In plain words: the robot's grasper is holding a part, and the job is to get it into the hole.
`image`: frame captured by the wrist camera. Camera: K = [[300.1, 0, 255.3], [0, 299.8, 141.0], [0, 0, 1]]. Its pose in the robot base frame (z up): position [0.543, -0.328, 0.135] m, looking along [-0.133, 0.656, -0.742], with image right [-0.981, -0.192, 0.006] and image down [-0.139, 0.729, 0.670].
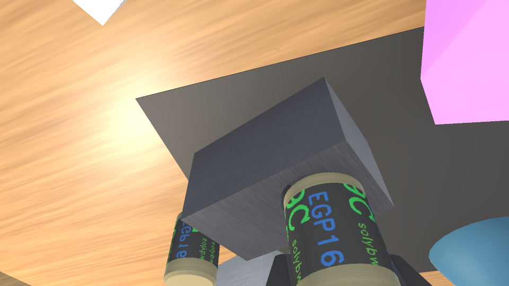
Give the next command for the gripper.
Shift the part 0.11 cm left and 0.65 cm away from the camera. Then guide it straight in.

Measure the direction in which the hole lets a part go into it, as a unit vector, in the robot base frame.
[0.00, 0.00, -1.00]

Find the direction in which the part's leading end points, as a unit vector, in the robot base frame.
[0.01, 0.03, -1.00]

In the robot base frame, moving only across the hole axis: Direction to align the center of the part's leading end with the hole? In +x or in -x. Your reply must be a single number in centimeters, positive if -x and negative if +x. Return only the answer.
0.19

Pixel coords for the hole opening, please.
(320, 198)

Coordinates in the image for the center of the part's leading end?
(322, 196)

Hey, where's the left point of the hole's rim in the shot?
(280, 205)

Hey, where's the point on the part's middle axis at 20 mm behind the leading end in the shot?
(332, 236)

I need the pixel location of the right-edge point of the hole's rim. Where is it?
(362, 191)

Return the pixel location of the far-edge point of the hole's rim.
(325, 220)

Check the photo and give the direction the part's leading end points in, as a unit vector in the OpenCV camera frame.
[-0.03, -0.65, 0.76]

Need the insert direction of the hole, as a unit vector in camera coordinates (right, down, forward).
[-0.01, -0.67, 0.74]

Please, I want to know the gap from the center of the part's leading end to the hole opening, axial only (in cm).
0.36

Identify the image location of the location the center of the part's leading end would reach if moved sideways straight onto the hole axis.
(321, 205)

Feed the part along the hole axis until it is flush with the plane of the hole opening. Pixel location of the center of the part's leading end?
(321, 190)

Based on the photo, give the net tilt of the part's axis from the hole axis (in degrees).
2
